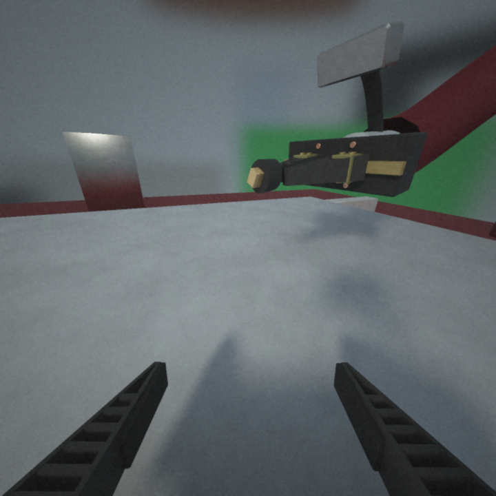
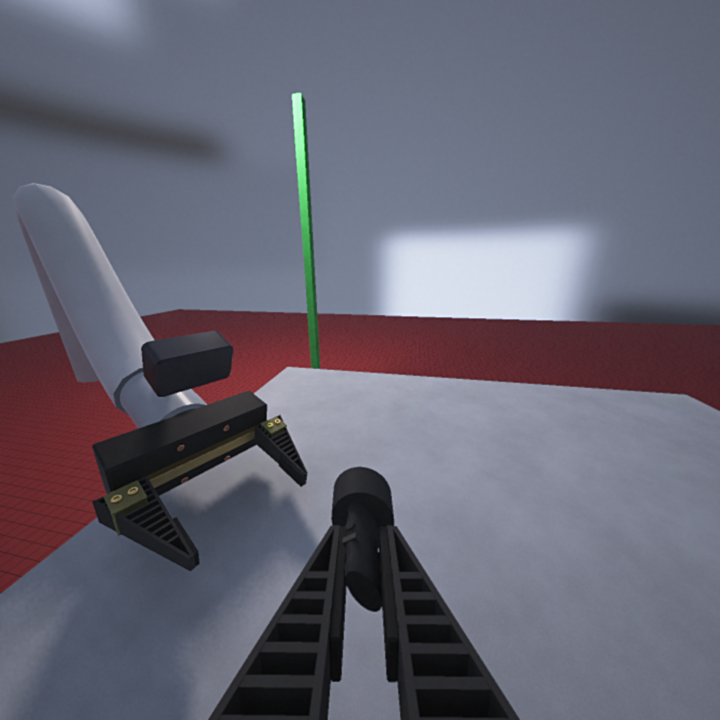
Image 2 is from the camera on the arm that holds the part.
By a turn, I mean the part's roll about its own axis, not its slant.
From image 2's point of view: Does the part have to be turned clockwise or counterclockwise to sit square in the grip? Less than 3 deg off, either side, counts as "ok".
Clockwise
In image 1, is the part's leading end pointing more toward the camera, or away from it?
Toward
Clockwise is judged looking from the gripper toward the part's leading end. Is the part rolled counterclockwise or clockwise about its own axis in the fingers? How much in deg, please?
28 deg counterclockwise
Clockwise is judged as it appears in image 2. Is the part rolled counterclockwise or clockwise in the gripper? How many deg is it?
28 deg counterclockwise
